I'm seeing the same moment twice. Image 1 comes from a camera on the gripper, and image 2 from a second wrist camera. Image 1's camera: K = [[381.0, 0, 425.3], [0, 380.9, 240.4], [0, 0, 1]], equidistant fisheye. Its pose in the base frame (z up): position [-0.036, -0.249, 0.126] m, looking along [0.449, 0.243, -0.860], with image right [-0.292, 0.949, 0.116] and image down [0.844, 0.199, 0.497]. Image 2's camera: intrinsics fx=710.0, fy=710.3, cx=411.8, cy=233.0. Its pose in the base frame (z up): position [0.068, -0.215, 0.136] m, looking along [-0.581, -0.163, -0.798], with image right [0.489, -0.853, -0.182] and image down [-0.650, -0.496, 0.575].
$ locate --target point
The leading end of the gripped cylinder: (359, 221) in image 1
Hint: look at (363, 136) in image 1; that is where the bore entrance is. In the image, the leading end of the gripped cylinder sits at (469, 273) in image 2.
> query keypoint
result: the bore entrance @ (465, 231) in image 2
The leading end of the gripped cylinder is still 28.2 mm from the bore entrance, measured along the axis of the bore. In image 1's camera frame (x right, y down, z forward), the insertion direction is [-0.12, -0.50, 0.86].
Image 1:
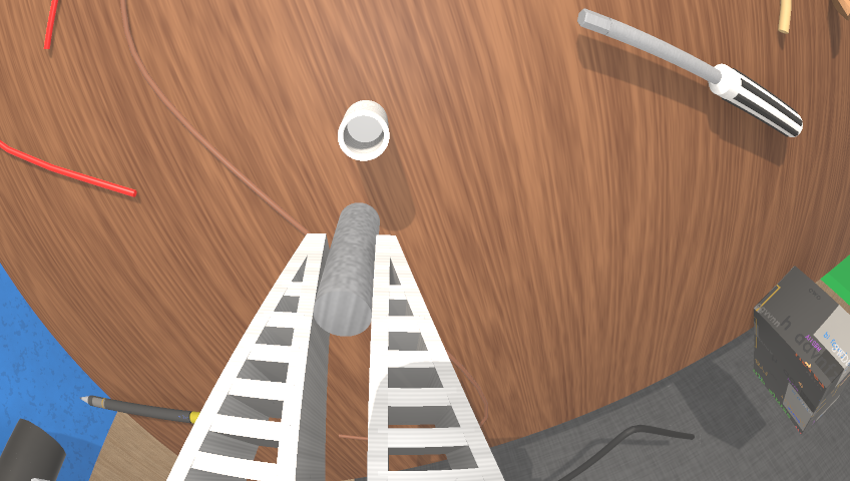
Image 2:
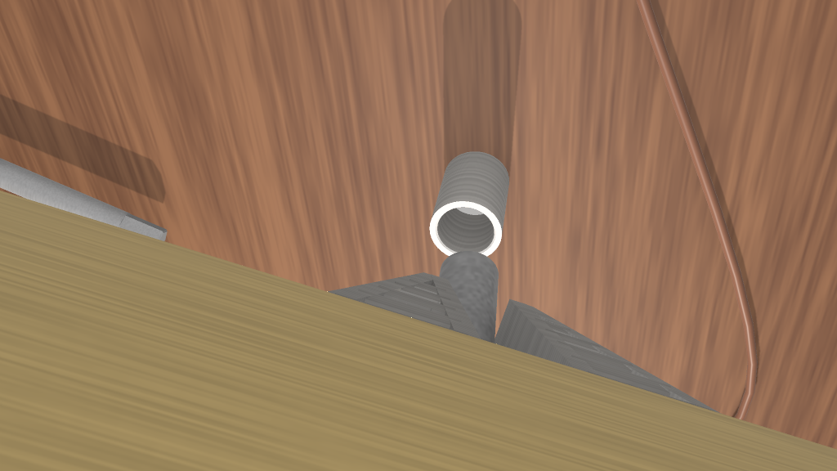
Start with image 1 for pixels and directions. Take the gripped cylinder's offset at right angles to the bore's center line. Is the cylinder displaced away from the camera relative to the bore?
Yes
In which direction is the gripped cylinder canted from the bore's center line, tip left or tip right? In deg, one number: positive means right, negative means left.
+3.0
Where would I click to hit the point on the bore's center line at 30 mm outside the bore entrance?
(358, 171)
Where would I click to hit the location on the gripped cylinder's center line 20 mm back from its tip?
(350, 271)
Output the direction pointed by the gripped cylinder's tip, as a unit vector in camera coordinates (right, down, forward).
[-0.06, -0.49, 0.87]
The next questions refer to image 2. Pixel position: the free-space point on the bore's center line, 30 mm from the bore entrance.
(443, 334)
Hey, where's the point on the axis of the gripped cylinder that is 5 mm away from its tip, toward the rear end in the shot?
(466, 294)
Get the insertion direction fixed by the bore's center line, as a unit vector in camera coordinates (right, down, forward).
[0.18, -0.58, 0.80]
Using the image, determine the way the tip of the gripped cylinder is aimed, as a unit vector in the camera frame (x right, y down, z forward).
[0.13, -0.60, 0.79]
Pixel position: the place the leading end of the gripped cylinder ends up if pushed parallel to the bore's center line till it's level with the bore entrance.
(486, 182)
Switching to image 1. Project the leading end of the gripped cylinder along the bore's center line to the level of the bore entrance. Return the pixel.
(363, 178)
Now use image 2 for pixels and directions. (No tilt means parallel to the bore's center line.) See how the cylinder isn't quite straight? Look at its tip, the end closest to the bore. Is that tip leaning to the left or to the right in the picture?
Left
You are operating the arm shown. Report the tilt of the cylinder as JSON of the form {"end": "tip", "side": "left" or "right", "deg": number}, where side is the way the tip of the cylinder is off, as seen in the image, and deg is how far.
{"end": "tip", "side": "left", "deg": 2.9}
